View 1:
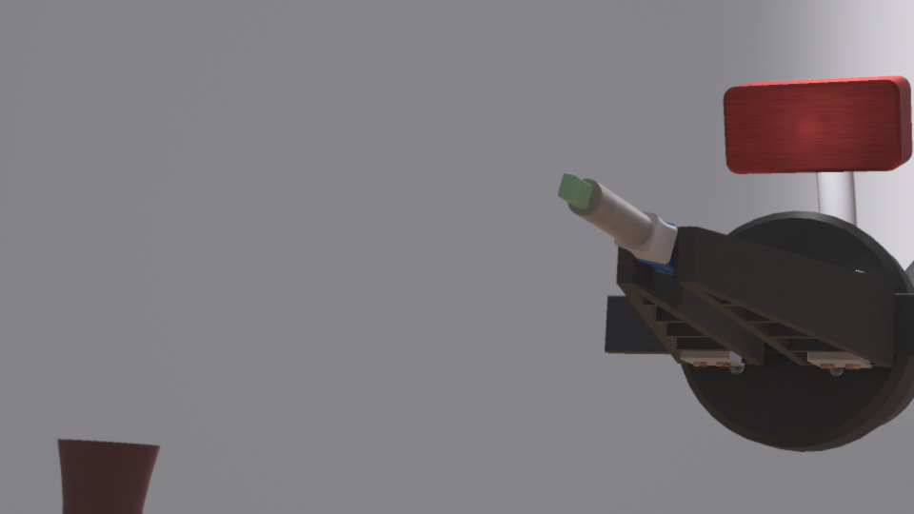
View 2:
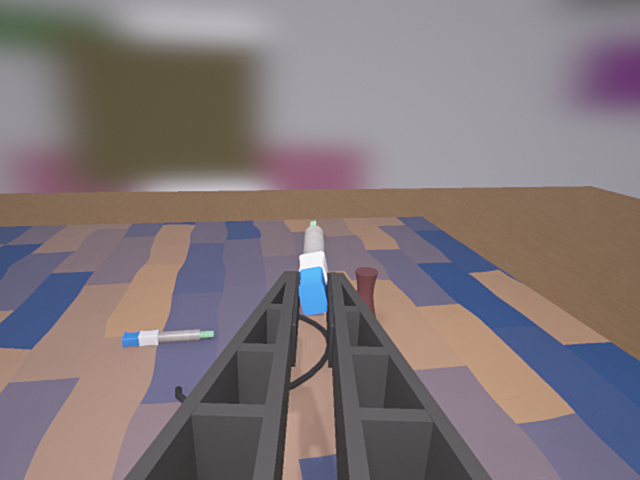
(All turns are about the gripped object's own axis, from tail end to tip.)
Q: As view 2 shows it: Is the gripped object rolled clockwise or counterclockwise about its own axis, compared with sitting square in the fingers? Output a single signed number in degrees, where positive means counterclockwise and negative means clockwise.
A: +13

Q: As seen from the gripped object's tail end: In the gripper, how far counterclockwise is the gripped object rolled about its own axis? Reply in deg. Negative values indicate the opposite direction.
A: +13

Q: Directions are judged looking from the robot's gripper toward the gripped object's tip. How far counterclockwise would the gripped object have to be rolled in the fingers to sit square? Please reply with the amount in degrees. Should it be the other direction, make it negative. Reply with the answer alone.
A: -13
